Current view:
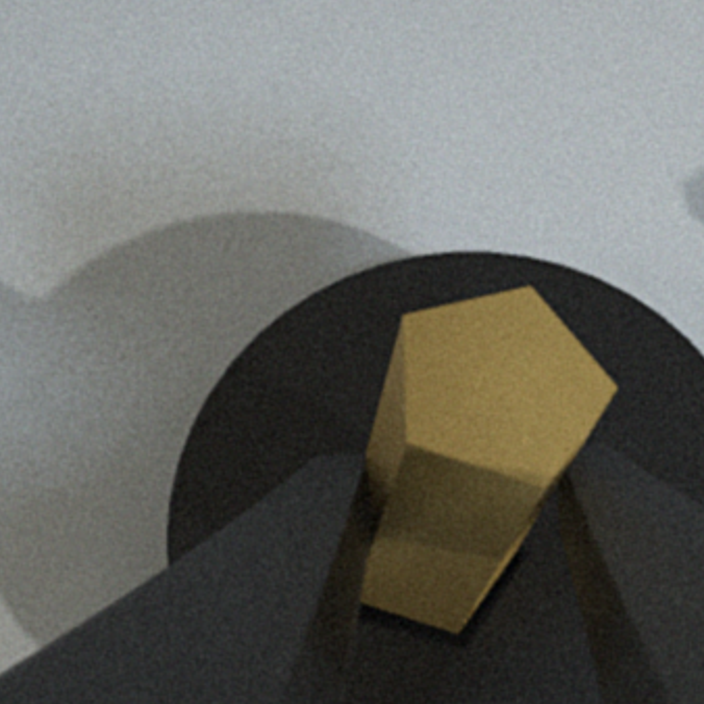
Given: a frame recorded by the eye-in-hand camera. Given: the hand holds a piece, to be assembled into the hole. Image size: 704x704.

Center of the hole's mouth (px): [430, 558]
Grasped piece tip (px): [426, 550]
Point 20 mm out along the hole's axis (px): [426, 523]
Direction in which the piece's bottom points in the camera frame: [-0.18, 0.40, 0.90]
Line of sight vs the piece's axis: 22°
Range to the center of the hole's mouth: 22.0 cm
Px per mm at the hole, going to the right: 5.8
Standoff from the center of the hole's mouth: 5 mm
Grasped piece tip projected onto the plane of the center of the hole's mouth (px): [427, 559]
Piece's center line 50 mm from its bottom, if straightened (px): [412, 443]
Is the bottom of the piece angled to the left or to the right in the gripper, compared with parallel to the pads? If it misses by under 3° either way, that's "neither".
Left
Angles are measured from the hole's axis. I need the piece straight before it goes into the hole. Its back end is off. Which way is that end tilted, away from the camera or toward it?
Away from the camera.
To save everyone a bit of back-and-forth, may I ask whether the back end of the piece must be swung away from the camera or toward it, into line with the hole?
Toward
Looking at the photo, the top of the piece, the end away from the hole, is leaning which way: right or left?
right
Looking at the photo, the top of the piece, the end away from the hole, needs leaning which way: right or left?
left
